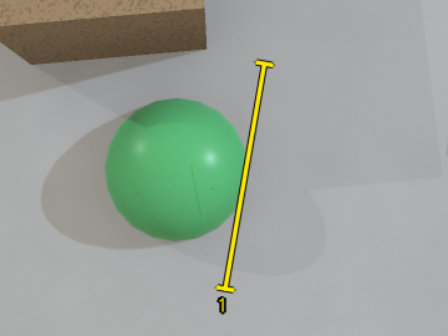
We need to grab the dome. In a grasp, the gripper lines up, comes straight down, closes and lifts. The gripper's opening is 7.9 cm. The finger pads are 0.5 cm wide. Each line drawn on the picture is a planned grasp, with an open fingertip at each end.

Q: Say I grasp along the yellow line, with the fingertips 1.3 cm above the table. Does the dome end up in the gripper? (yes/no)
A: no
